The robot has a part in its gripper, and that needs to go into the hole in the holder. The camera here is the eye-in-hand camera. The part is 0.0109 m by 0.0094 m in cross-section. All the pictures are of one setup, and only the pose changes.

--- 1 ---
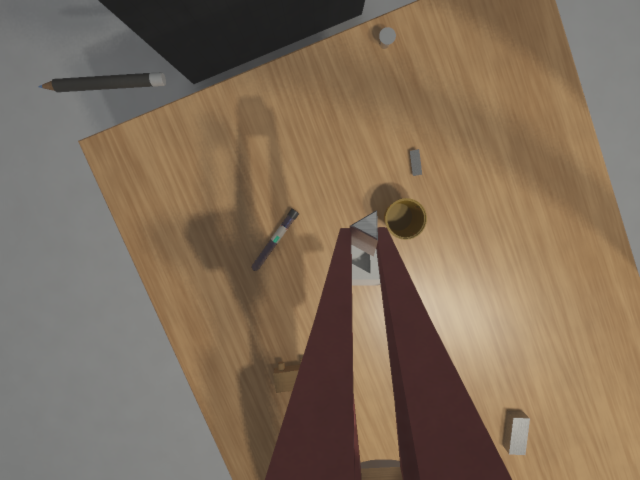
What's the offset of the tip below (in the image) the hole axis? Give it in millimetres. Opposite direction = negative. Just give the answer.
0.0
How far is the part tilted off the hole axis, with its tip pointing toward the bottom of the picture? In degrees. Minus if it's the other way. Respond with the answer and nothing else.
0
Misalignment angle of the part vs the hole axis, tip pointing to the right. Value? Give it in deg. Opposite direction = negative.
0
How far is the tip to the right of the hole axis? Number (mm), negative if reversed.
+0.3
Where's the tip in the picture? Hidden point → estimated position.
(365, 243)
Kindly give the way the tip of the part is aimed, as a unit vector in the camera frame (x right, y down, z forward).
[0.08, 0.23, 0.97]

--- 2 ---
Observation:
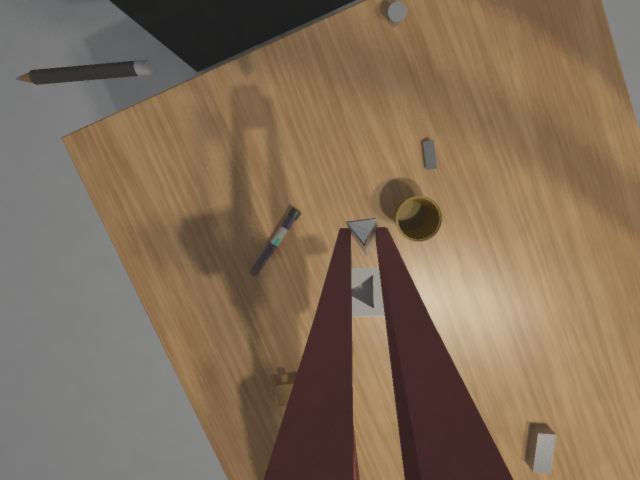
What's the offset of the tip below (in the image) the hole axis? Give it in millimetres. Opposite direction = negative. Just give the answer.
-20.3
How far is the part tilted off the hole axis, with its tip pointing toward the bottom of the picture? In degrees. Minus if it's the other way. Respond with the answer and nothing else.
-2
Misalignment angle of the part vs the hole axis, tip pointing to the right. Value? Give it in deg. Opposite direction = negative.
+2
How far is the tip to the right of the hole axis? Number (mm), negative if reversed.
+1.3
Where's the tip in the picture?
(365, 241)
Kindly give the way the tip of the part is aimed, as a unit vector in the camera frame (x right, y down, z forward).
[0.15, 0.15, 0.98]

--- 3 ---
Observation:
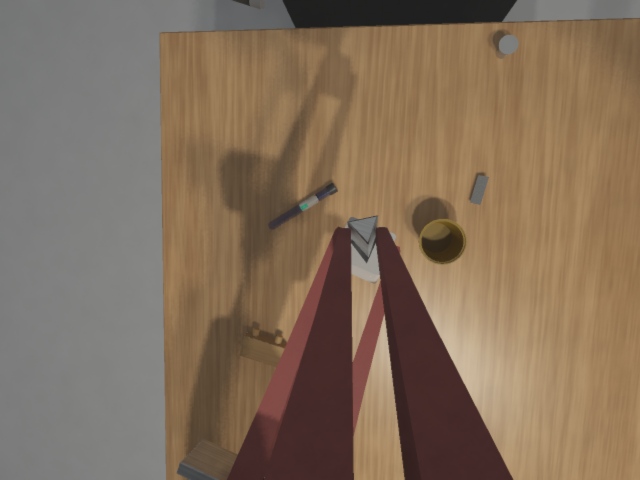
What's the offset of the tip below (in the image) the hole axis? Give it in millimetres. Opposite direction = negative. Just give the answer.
-0.5
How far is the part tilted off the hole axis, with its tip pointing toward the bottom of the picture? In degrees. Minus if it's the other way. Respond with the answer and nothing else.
-3
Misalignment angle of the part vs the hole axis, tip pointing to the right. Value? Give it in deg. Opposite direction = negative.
+3
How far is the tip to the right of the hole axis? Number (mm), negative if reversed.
+0.3
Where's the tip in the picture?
(365, 242)
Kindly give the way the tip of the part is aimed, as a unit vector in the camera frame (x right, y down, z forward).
[0.12, 0.19, 0.97]

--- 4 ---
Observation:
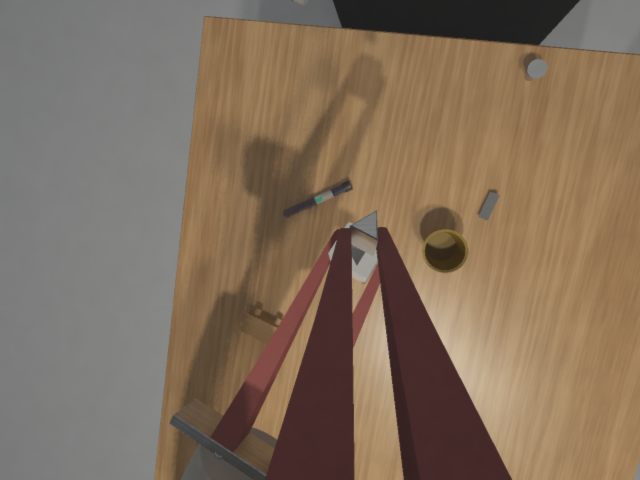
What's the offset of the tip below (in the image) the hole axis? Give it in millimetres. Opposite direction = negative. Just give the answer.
+2.4
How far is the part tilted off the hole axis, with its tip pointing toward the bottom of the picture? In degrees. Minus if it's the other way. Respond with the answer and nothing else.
0
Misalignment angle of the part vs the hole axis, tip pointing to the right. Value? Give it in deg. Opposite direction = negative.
0
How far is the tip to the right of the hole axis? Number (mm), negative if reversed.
+3.1
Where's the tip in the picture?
(365, 243)
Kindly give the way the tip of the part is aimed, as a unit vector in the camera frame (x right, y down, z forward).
[0.08, 0.22, 0.97]

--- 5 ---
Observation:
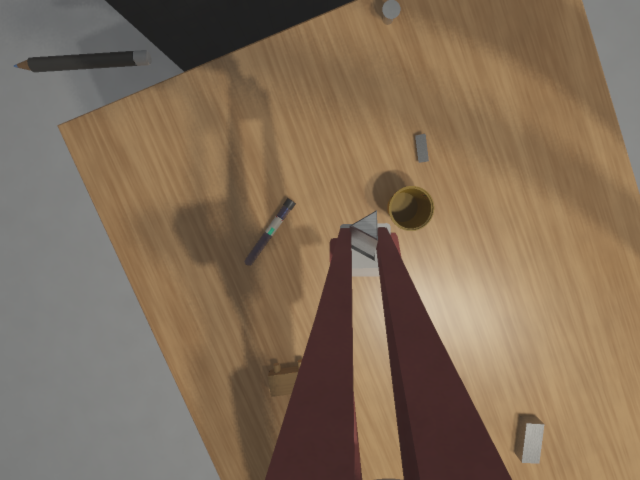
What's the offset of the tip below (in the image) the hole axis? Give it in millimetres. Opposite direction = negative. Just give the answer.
0.0
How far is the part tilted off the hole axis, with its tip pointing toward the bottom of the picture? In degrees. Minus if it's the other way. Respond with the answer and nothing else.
0
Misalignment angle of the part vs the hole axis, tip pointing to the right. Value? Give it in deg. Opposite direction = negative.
0
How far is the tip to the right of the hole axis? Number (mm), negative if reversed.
0.0
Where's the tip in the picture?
(365, 243)
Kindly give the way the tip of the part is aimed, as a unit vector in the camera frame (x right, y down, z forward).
[0.08, 0.22, 0.97]

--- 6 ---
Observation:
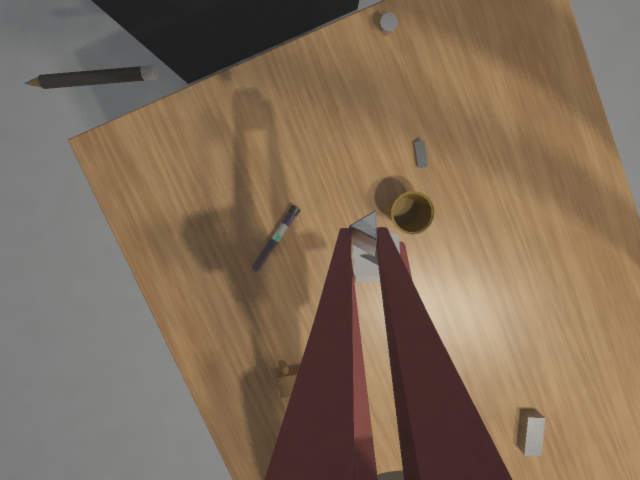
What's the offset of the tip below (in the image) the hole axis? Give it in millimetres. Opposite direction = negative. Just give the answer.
-1.0
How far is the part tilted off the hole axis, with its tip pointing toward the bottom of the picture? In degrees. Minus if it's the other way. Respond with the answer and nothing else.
0
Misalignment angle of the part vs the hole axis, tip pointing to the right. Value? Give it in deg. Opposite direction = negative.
+1
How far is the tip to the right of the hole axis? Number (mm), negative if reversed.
-5.0
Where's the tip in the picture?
(366, 243)
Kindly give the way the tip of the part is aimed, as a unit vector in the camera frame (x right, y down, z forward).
[0.11, 0.23, 0.97]

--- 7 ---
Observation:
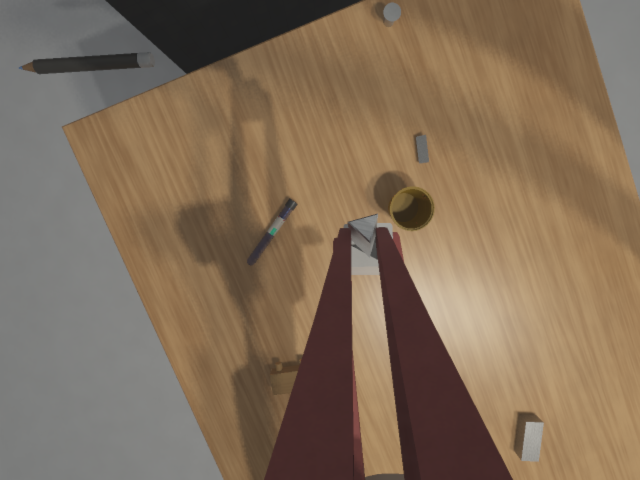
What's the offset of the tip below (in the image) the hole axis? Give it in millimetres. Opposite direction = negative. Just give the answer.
+1.2
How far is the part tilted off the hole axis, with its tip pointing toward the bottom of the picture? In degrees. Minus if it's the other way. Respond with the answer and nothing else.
-1
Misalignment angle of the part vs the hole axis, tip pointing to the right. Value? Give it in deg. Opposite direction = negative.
+2
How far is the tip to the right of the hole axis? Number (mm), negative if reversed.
-1.3
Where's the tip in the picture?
(365, 243)
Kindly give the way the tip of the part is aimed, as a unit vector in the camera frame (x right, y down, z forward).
[0.12, 0.21, 0.97]

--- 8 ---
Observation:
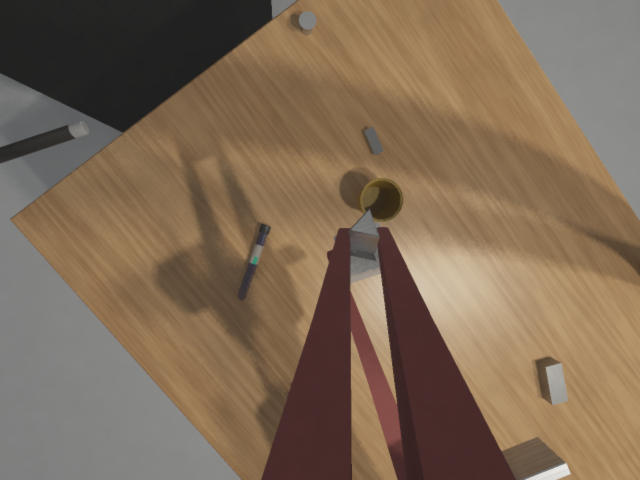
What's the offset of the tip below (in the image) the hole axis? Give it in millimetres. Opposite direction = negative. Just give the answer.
-0.4
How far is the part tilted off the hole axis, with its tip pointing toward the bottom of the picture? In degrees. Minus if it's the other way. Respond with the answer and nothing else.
0
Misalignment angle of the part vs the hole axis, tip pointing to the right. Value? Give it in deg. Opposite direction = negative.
0
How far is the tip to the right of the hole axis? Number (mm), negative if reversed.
+0.1
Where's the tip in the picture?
(363, 243)
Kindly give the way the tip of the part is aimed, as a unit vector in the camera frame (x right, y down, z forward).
[0.08, 0.22, 0.97]
